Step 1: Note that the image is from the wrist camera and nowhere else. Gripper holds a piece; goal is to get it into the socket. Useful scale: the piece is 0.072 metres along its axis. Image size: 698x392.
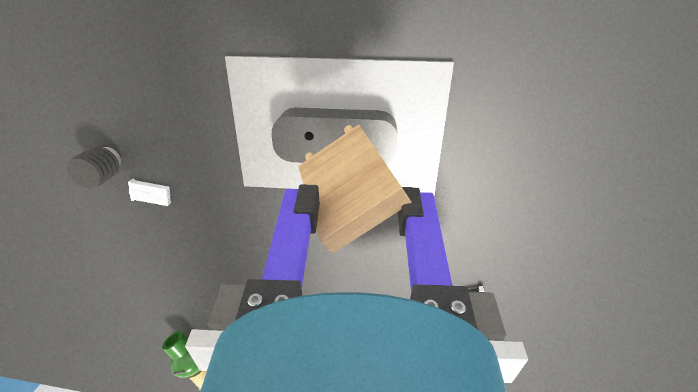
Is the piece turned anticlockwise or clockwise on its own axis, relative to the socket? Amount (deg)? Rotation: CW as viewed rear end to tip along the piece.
32° anticlockwise
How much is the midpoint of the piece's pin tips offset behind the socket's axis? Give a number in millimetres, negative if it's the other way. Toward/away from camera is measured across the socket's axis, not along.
-7.1
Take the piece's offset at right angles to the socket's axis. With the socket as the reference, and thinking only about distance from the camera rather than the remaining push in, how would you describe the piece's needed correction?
Further from the camera
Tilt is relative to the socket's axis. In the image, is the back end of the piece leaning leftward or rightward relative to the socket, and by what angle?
Rightward, 20°
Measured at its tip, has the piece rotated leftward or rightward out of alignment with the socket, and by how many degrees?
Leftward, 20°
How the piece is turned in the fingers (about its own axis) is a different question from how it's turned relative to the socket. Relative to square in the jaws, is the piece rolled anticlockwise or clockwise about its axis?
Anticlockwise
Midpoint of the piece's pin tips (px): (328, 142)
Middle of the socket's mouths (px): (329, 136)
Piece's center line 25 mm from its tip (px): (338, 164)
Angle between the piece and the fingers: 18°
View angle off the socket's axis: 22°
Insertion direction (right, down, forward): [0.08, -0.50, 0.87]
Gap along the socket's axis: 26.1 mm
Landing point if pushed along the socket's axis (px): (334, 127)
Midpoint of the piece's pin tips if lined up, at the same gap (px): (324, 153)
